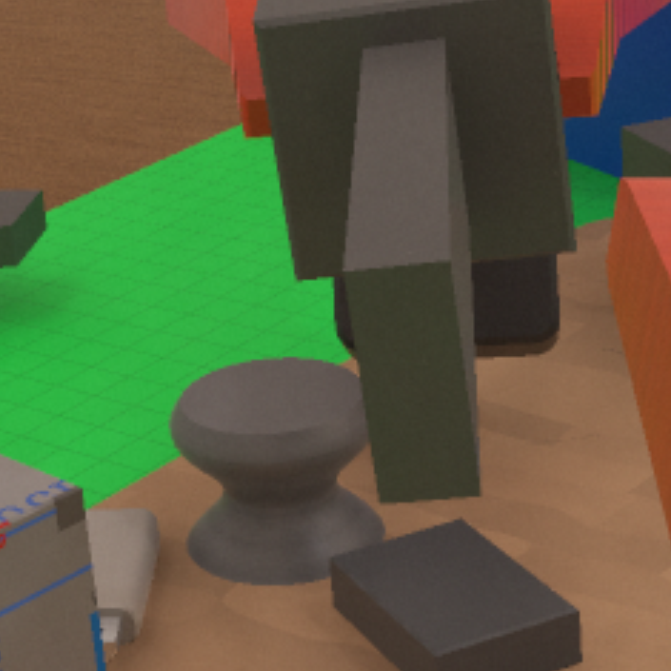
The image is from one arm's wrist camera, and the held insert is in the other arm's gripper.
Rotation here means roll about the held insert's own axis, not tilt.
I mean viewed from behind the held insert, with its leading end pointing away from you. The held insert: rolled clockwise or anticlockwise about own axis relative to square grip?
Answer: Clockwise
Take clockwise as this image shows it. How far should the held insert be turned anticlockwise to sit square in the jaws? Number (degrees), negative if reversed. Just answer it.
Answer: -3
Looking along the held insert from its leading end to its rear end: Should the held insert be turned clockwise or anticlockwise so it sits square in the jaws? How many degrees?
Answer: Clockwise, 3 degrees
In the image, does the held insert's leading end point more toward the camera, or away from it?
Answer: Toward
